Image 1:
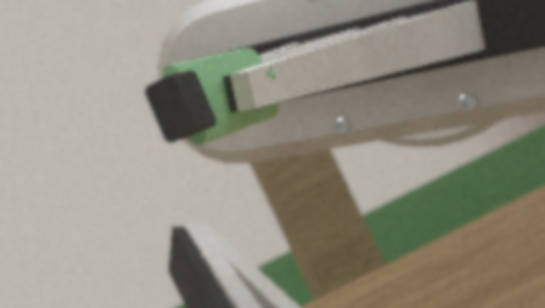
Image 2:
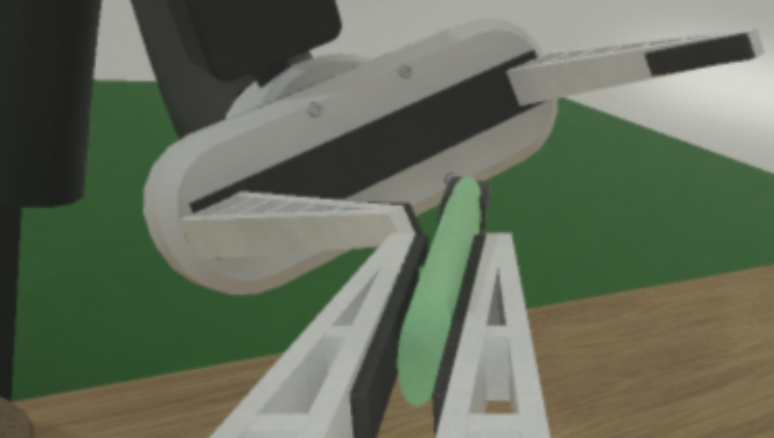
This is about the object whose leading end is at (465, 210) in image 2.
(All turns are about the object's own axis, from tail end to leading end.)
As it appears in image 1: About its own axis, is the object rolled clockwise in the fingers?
No

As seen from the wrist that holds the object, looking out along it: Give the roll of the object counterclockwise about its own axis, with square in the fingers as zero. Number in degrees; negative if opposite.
-11
